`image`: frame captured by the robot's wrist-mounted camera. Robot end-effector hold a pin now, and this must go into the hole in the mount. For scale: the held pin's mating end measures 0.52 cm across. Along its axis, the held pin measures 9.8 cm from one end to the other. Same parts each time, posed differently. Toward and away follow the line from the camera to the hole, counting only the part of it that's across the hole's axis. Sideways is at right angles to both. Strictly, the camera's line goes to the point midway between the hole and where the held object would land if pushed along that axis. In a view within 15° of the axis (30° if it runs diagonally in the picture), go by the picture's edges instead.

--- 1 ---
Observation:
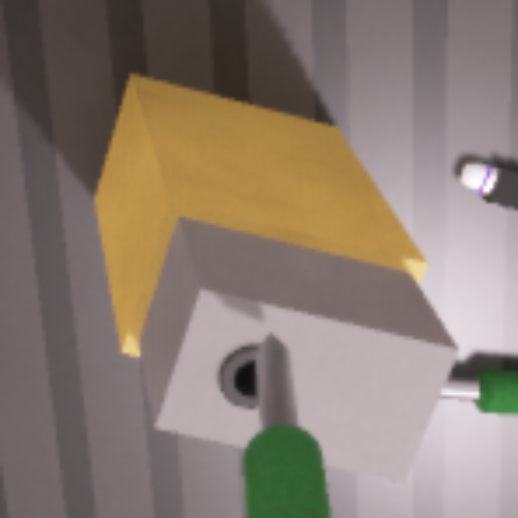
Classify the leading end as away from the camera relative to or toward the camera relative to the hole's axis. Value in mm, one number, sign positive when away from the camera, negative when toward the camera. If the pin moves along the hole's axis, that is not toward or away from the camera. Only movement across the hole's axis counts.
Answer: -7

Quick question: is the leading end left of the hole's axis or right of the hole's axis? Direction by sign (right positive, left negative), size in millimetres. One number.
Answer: 5

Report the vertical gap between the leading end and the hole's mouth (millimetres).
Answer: 1 mm

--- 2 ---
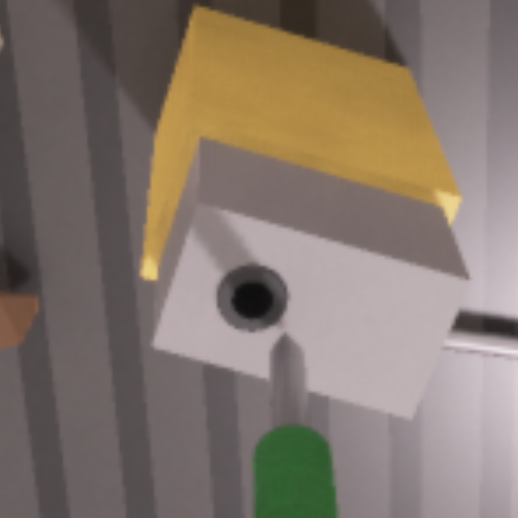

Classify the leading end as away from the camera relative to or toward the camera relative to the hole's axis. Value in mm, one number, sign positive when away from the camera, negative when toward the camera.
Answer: 6

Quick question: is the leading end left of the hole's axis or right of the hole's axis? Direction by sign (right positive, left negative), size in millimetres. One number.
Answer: 4

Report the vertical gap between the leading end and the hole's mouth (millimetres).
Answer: 0 mm

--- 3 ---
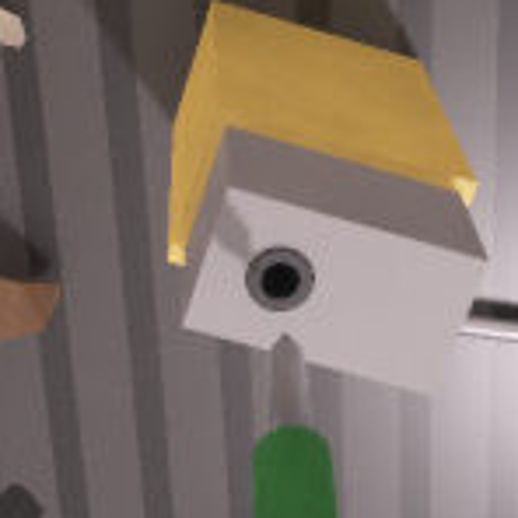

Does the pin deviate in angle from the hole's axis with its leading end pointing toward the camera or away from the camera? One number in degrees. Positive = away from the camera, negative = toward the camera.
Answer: 0

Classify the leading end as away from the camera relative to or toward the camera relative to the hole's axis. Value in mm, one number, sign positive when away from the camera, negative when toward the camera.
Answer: 4

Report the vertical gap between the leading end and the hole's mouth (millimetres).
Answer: 11 mm

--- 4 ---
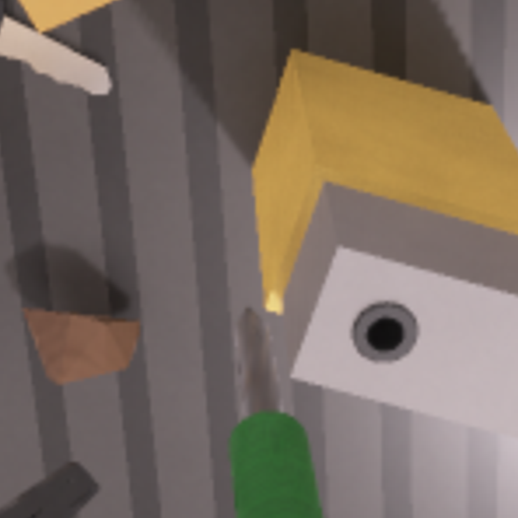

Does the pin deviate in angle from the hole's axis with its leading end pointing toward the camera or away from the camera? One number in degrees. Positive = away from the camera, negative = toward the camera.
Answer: -4

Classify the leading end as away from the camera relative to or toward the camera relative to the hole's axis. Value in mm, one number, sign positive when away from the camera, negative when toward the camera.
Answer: -17

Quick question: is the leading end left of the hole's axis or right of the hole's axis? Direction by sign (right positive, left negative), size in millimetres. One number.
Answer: -20

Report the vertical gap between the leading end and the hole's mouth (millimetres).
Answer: 18 mm
